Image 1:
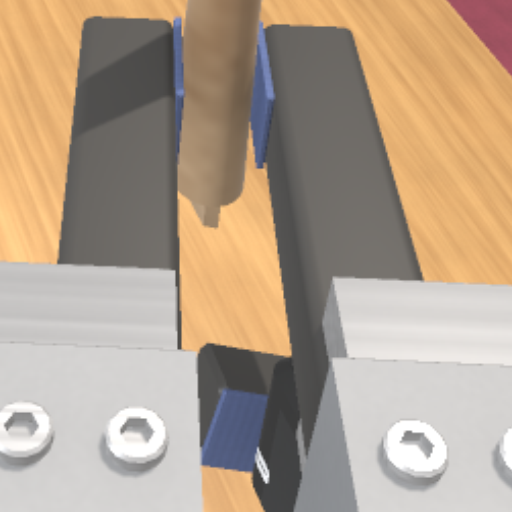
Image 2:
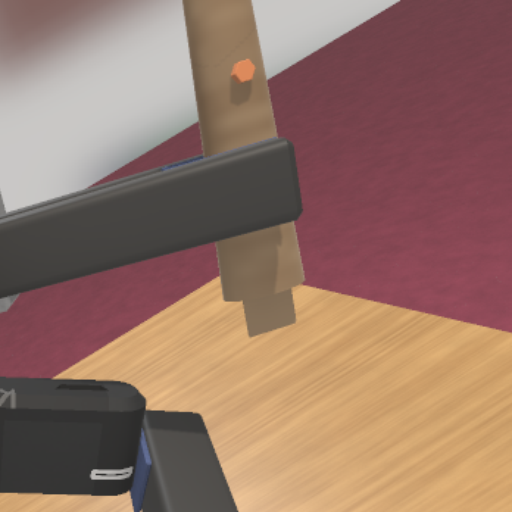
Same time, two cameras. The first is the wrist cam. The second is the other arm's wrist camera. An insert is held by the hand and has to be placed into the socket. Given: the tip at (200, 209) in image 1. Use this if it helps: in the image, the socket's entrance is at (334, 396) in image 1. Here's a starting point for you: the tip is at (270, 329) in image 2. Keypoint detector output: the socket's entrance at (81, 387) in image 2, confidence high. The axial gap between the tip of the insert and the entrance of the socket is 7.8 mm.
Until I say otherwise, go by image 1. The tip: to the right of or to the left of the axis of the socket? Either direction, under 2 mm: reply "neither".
left
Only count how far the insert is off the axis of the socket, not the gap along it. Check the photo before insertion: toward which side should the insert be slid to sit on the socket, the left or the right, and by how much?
The right, 20.5 mm
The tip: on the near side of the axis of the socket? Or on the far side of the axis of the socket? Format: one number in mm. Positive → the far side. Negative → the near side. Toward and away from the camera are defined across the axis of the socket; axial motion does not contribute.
+25.4
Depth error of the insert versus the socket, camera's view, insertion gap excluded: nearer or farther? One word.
farther
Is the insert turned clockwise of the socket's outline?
No.
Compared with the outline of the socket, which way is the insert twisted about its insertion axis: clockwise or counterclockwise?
It's twisted counterclockwise.
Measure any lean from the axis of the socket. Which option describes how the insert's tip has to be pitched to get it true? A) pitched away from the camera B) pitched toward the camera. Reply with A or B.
B
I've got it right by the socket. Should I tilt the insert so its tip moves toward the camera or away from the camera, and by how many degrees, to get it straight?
Tip toward the camera, 21°
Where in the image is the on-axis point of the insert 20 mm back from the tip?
(213, 97)
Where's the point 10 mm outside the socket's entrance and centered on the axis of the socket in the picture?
(351, 319)
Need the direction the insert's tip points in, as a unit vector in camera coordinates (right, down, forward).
[-0.03, 0.82, 0.58]
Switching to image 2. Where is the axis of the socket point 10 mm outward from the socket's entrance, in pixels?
(88, 327)
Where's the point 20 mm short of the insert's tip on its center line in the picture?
(250, 207)
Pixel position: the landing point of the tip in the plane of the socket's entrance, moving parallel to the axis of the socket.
(259, 373)
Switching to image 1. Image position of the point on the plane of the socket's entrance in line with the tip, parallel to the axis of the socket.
(192, 259)
